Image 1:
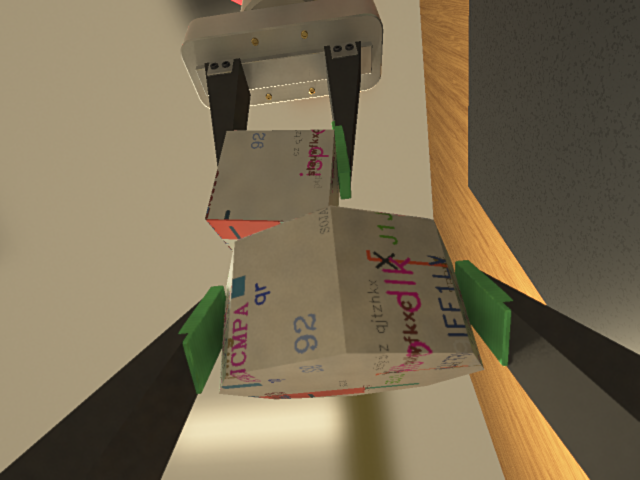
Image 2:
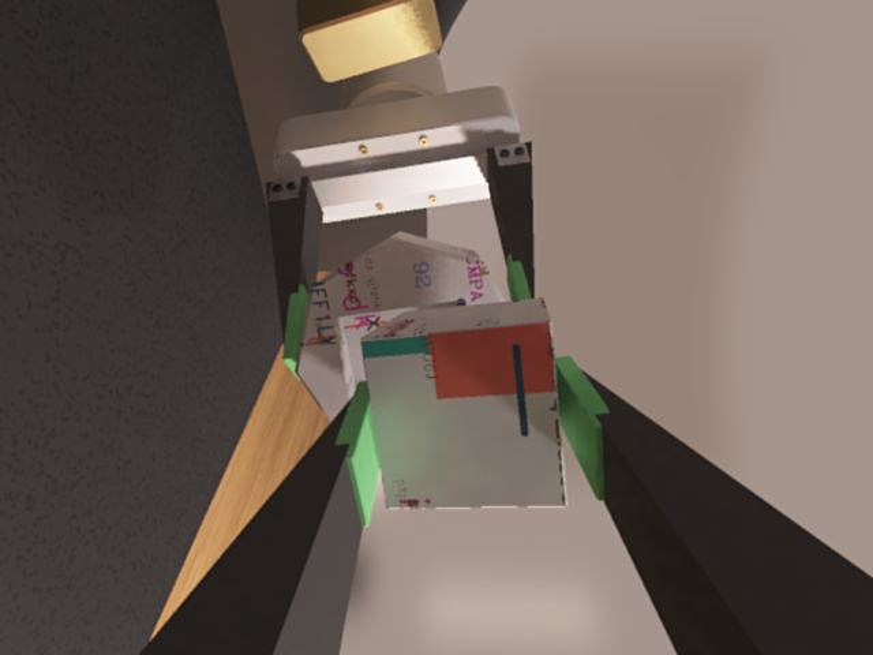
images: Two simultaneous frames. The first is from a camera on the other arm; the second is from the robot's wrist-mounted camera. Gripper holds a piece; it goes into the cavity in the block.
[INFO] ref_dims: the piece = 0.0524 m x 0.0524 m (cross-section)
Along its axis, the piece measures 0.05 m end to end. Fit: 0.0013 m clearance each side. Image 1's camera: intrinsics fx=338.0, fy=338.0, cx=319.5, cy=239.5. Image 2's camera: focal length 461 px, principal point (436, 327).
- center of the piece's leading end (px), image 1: (277, 246)
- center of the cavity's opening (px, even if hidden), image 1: (339, 274)
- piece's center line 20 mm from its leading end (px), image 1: (282, 210)
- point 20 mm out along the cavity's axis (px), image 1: (335, 237)
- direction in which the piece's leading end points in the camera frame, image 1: [-0.08, 0.90, -0.42]
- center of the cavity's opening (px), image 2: (409, 372)
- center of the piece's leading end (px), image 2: (478, 372)
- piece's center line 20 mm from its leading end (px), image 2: (473, 389)
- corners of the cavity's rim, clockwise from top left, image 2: (332, 318), (466, 299), (482, 423), (357, 438)
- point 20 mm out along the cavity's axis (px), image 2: (405, 390)
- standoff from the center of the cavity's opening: 17.1 mm
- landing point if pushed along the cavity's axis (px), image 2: (475, 358)
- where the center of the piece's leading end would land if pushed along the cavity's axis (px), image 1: (278, 279)
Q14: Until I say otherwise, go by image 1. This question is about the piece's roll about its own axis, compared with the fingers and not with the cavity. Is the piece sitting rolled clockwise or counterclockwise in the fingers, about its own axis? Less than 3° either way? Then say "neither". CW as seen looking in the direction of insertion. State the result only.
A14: neither
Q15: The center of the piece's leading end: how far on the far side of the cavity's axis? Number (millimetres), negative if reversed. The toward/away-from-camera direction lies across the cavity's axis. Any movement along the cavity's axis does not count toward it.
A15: 0.6
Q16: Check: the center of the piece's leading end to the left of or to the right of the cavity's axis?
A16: left
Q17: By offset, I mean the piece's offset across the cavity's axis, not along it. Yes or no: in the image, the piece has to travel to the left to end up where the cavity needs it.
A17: No
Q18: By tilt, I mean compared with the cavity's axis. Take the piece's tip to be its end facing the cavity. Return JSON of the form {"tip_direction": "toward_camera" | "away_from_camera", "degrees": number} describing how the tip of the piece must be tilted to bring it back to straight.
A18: {"tip_direction": "toward_camera", "degrees": 6}
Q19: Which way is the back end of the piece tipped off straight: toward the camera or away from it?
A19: The back end is tipped toward the camera.
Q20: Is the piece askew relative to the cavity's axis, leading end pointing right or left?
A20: left
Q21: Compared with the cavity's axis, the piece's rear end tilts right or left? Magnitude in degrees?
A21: 8° right
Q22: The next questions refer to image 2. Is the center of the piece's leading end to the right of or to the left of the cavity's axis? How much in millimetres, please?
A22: 27.8 mm right
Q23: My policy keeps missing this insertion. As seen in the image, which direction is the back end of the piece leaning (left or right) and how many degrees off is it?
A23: Left, 10 degrees
